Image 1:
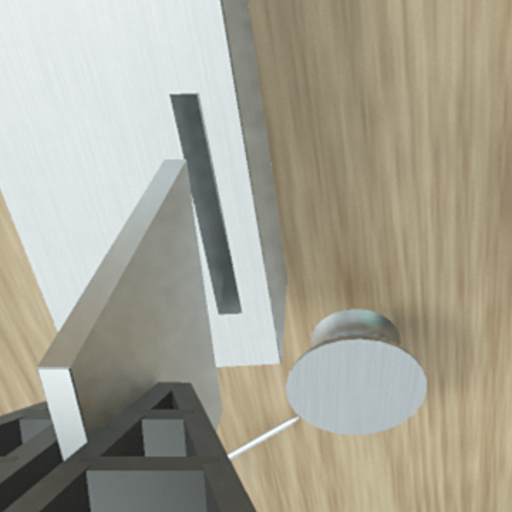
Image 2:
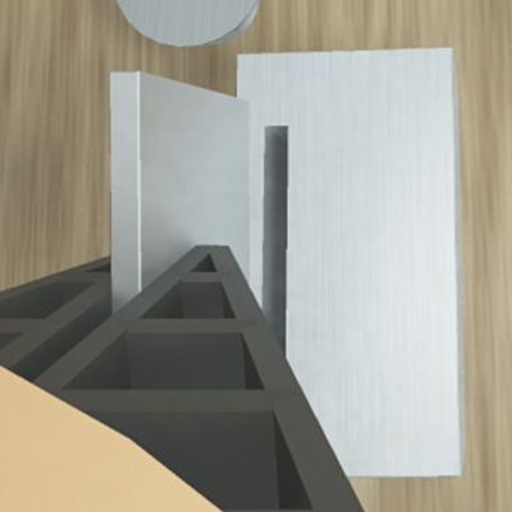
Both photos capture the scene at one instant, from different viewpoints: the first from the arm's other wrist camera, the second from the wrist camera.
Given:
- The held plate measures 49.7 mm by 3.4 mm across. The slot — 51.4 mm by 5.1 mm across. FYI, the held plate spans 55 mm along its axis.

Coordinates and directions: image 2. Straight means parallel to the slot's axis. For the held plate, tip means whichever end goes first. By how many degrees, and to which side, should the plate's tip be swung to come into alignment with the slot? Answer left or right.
3 degrees, right
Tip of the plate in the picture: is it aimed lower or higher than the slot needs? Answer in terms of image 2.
higher
